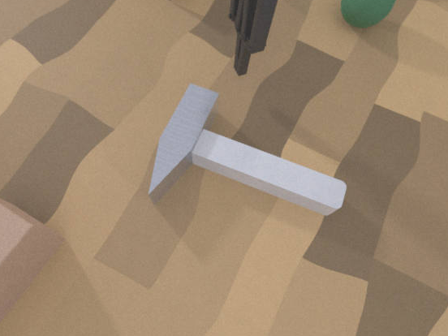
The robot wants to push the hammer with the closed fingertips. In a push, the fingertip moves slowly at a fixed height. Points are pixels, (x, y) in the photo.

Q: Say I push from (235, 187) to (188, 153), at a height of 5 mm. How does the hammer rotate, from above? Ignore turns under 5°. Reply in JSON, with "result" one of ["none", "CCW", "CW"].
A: {"result": "none"}
